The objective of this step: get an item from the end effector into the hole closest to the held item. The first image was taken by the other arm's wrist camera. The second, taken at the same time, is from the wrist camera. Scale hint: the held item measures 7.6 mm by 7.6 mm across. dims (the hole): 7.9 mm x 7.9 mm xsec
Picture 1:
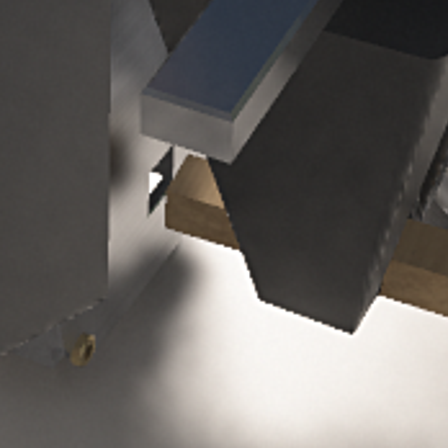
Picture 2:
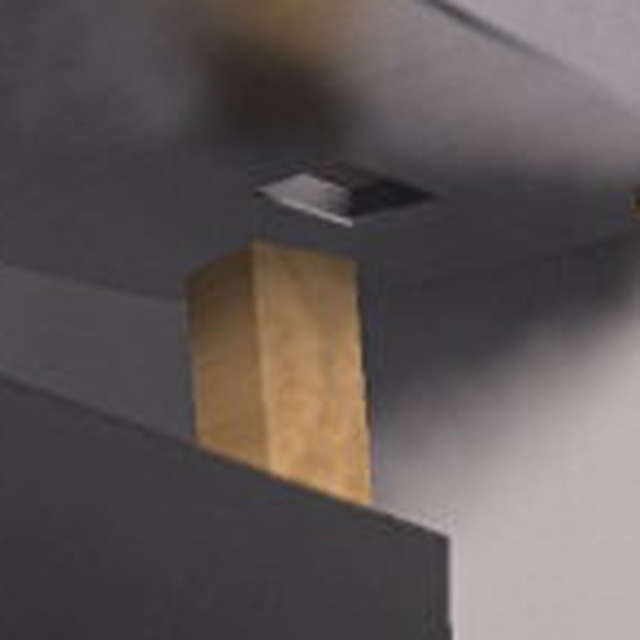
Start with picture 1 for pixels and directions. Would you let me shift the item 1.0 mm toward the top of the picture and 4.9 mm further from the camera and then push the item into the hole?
Not yet. Tilt the item's rear end 5° nearer to the camera, pivoting on its tip. Roll it 6° clockwise, as seen from its rear end. Then make that move, and push it straight in.

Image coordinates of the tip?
(176, 190)

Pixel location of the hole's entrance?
(162, 178)

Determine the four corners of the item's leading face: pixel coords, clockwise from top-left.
(187, 153), (185, 191), (164, 227), (166, 190)

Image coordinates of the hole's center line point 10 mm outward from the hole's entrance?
(228, 199)

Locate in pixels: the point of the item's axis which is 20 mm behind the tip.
(318, 234)

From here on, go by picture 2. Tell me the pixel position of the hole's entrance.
(346, 195)

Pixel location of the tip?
(268, 267)

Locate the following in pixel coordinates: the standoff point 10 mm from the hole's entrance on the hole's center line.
(346, 361)

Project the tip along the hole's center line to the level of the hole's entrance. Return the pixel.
(268, 199)

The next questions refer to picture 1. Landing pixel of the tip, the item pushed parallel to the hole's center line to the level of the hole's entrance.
(148, 181)
